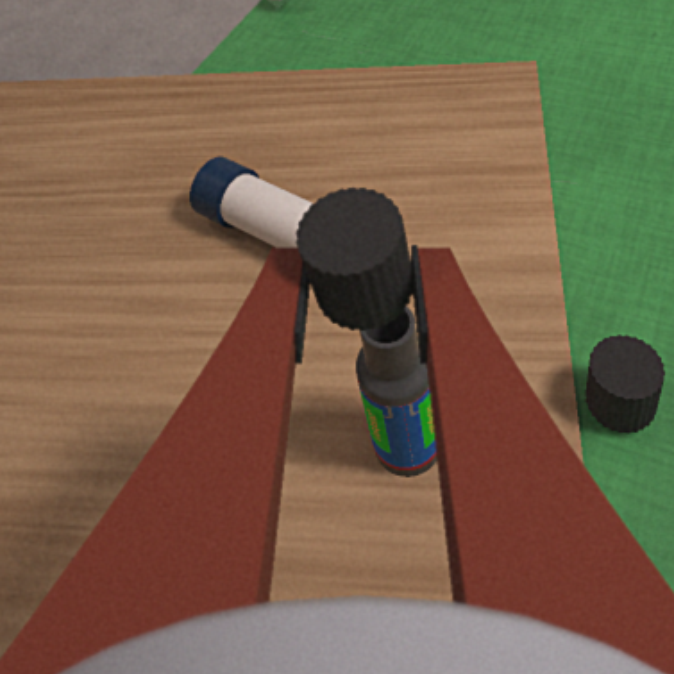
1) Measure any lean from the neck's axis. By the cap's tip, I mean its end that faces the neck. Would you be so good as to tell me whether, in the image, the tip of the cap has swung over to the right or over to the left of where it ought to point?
It has swung 2° over to the right.
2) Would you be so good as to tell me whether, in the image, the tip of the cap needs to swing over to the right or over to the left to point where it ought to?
It needs to swing 2° over to the left.
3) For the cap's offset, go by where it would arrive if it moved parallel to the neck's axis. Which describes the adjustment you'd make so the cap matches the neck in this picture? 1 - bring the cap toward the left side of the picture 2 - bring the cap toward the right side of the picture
2
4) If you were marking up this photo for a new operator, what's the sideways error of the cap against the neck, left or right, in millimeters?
Left, 3 mm
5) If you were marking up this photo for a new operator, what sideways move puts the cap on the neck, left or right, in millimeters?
Right, 3 mm
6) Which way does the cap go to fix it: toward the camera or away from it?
Away from the camera, 13 mm.
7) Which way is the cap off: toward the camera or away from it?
Toward the camera, 13 mm.
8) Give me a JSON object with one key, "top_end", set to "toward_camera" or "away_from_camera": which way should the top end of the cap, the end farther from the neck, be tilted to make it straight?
{"top_end": "away_from_camera"}
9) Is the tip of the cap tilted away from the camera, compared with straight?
Yes
